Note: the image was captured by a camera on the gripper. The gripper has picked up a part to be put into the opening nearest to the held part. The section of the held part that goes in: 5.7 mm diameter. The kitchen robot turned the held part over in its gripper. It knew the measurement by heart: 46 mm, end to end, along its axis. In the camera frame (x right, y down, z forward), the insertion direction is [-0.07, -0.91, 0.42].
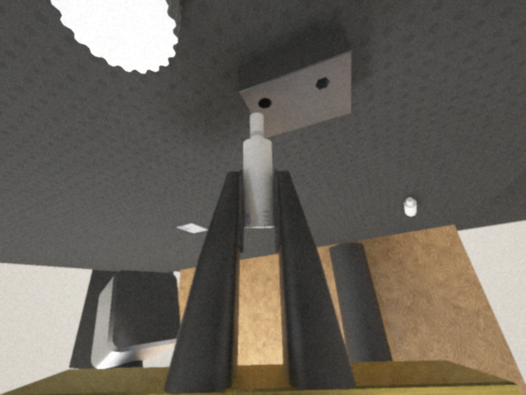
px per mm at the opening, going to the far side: 1.8
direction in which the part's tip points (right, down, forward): [-0.03, -0.99, 0.17]
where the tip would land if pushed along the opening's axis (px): (255, 100)
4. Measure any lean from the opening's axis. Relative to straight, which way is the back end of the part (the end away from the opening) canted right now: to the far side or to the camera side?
Far side
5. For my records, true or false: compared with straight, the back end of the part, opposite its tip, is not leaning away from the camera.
False
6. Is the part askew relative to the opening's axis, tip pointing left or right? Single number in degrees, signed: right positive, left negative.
3
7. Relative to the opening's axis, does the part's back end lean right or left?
left
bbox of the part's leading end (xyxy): [249, 112, 263, 119]
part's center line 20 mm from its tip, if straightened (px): (259, 155)
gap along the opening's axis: 9.1 mm
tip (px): (256, 116)
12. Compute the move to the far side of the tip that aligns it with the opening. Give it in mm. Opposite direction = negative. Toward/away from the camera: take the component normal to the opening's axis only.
2.1
